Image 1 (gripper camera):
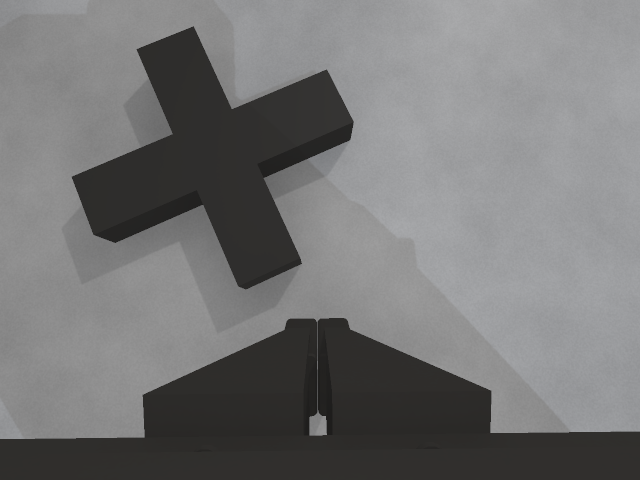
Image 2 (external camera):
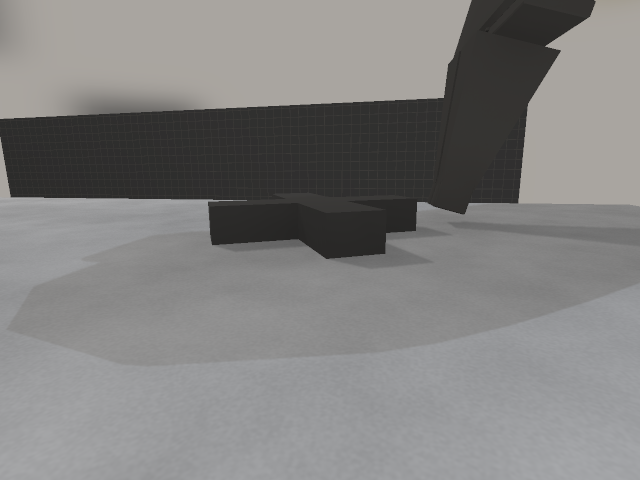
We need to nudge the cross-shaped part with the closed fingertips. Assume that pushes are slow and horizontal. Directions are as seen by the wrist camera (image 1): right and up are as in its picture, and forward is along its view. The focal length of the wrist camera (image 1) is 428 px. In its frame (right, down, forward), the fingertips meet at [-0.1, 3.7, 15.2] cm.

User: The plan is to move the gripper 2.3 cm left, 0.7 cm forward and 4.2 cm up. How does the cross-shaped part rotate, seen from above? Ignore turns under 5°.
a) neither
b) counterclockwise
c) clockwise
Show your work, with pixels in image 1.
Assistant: The push goes from [317, 342] to [256, 226].
In image 1, it goes mostly up.
The center of mass is at [219, 157].
The push's line passes through the center of mass.
Pushing up, through the center of mass, slides it with almost no turn.
Answer: a
